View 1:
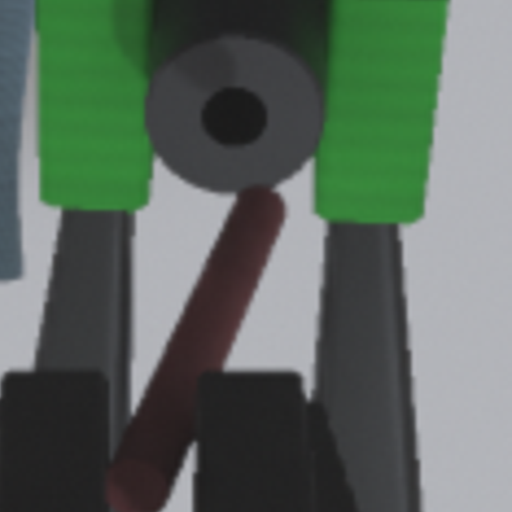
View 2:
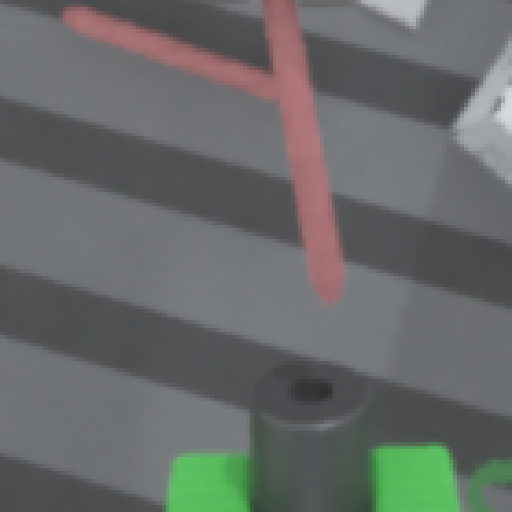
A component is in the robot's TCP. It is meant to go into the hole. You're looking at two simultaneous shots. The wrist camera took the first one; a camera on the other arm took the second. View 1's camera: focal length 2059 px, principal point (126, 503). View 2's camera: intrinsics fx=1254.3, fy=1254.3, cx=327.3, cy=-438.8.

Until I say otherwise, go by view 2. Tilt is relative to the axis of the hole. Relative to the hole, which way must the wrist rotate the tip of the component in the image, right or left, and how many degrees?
Left, 10 degrees

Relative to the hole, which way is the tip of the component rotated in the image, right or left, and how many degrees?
Right, 10 degrees

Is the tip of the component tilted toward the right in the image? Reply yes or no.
yes

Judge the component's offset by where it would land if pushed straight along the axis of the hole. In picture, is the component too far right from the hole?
Yes

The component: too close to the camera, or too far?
Too close

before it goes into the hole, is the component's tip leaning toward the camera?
yes
